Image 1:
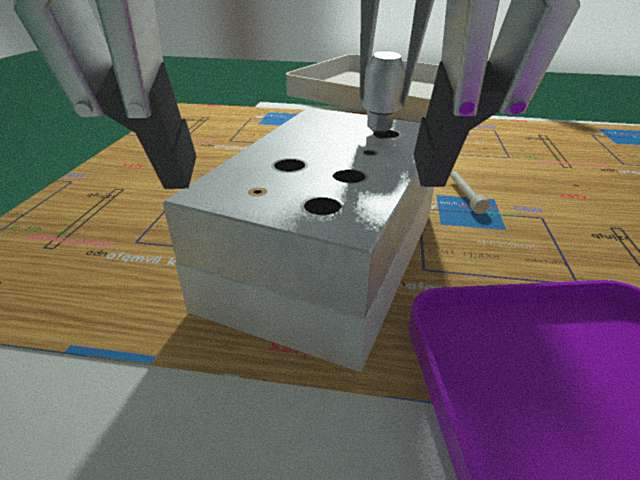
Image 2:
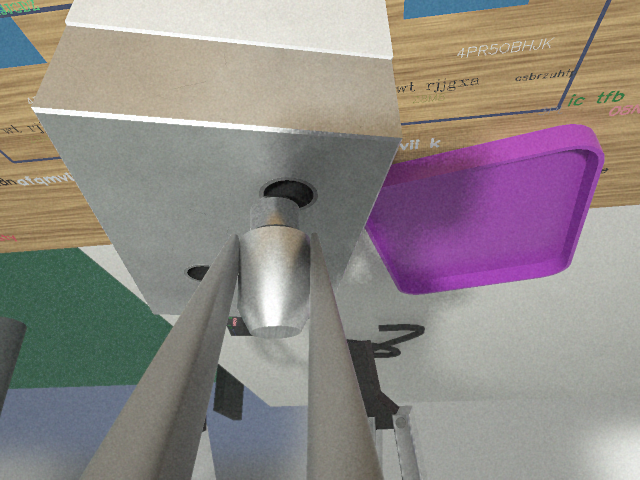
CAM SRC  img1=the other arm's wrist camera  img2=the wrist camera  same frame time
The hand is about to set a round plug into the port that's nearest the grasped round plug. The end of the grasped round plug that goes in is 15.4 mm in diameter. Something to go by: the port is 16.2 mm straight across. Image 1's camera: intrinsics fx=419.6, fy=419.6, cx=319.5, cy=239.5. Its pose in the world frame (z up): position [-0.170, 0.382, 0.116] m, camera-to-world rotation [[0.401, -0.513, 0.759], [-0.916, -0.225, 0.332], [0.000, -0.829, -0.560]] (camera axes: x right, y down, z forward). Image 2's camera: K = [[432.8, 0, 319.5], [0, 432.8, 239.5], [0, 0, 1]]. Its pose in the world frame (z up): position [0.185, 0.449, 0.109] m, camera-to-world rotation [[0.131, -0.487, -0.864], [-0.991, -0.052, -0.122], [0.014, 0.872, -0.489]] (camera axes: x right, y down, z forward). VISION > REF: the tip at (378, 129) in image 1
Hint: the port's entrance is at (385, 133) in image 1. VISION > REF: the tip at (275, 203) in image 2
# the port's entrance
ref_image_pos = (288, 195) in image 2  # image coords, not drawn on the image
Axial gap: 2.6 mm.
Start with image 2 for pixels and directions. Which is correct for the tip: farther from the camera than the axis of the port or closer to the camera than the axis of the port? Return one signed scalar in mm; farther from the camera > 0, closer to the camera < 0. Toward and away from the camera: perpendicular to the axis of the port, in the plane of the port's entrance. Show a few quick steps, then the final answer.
Image 2: tip at (275, 203), port at (288, 195)
Image 1: tip at (378, 129), port at (385, 133)
Let g be the gap along the axis, d the offset away from image 2's camera, and s the offset to the right in image 2
s ≈ -4.2 mm
In image 2 it looks 2.8 mm out along the axis: 0.82 g + 0.58 d + 0.01 s = 2.8
In image 1 it looks 2.3 mm out along the axis: 0.94 g - 0.33 d - 0.07 s = 2.3
Solving: g = 2.6 mm, d = 1.3 mm
Final answer: 1.3
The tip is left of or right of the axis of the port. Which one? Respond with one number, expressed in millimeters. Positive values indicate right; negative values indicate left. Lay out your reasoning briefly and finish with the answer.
Tip at (275, 203), port at (288, 195)
Gap along the axis ≈ 2.6 mm
Pushed straight in, it lands at (275, 197)
Its miss has a component of 13.0 px left
Scale that way ≈ 3.11 px/mm
Offset = 13.0 / 3.11 = 4.2 mm
Final answer: -4.2
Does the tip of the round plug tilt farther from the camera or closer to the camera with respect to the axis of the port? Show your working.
Tip at (275, 203)
30 mm back along its center line: (275, 292)
If it were straight, that would be at (271, 290)
The difference has a component of 1.9 px farther from the camera
At about 1.33 px/mm, that's 1.9 / 1.33 = 1.4 mm
Its back end leans asin(1.4 / 30) = 3° that way, so its tip points closer to the camera
Final answer: Closer
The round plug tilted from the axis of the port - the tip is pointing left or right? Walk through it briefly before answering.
Tip at (275, 203)
30 mm back along its center line: (275, 292)
If it were straight, that would be at (271, 290)
The difference has a component of 4.3 px right
At about 3.48 px/mm, that's 4.3 / 3.48 = 1.2 mm
Its back end leans asin(1.2 / 30) = 2° that way, so its tip points left
Final answer: Left
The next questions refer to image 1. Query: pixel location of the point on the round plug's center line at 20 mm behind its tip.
(382, 95)
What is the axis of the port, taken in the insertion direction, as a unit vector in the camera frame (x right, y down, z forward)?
[0.00, 0.83, 0.56]
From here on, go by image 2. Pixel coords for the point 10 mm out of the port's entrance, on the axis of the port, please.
(287, 221)
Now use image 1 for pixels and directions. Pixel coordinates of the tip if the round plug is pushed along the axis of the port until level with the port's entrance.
(378, 133)
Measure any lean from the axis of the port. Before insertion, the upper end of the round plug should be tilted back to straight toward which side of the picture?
Left
